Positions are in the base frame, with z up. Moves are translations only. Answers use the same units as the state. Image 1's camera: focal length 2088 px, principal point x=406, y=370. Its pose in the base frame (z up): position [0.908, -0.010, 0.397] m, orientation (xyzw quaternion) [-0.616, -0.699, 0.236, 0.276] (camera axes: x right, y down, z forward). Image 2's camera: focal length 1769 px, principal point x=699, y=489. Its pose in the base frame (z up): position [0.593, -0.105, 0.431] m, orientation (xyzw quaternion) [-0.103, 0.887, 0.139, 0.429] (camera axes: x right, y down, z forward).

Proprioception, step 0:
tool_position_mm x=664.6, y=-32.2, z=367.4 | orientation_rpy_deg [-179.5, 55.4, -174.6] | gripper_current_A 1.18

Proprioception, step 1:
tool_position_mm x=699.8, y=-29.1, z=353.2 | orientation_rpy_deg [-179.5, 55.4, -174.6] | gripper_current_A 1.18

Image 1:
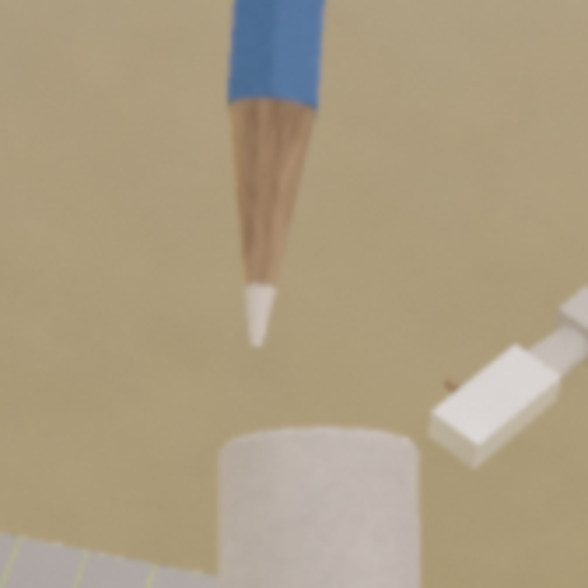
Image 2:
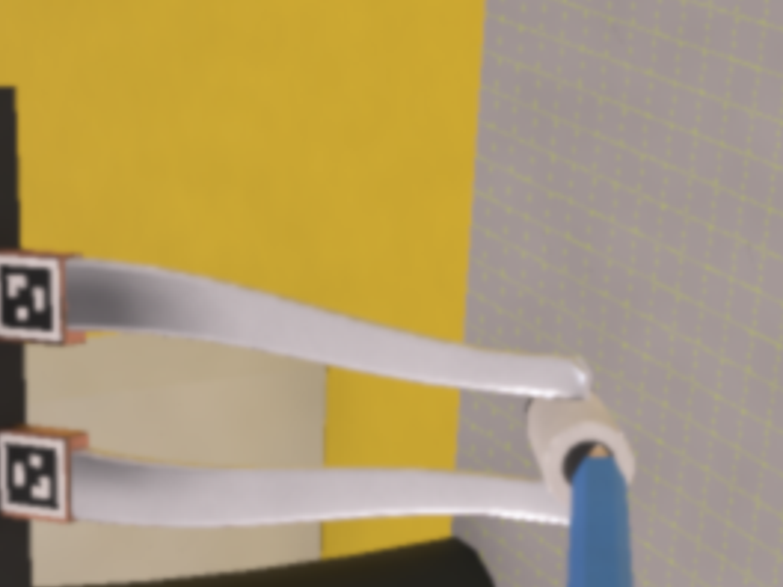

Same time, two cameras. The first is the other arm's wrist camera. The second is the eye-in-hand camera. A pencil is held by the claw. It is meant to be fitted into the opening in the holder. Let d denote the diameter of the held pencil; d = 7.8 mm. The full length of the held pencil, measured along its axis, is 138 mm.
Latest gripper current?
1.18 A
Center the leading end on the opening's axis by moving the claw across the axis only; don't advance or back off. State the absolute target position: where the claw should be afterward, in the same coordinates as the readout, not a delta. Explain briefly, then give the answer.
Now at x=699.8, y=-29.1, z=353.2
Move by x=-0.3, y=4.5, z=0.8
x: 699.8 - 0.3 = 699.5
y: -29.1 + 4.5 = -24.6
z: 353.2 + 0.8 = 354.0
=> x=699.5, y=-24.6, z=354.0
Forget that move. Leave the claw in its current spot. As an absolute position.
x=699.8, y=-29.1, z=353.2
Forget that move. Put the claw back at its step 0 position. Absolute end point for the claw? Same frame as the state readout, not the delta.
x=664.6, y=-32.2, z=367.4
